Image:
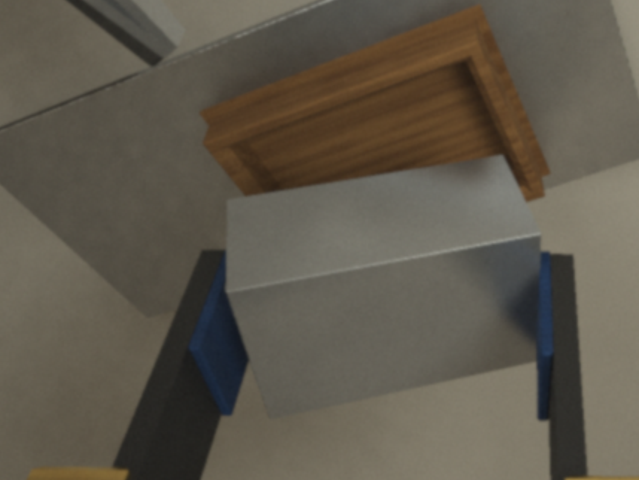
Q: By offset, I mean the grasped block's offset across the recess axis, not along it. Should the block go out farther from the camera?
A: No
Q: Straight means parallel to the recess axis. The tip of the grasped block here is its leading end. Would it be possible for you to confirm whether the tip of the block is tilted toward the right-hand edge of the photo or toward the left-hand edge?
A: It is tilted toward the left-hand edge.
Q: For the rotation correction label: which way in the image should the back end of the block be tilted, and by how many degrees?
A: Left, 10.5°
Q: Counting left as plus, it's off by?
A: -0.7 mm
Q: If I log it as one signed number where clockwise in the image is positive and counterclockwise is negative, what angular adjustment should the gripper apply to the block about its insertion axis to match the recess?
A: -20.0°
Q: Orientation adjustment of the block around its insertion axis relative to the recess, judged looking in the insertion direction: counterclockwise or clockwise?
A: counterclockwise
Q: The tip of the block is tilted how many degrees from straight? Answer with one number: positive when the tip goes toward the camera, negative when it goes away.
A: -5.9°
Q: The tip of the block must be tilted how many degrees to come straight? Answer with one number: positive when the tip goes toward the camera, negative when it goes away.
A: +5.9°
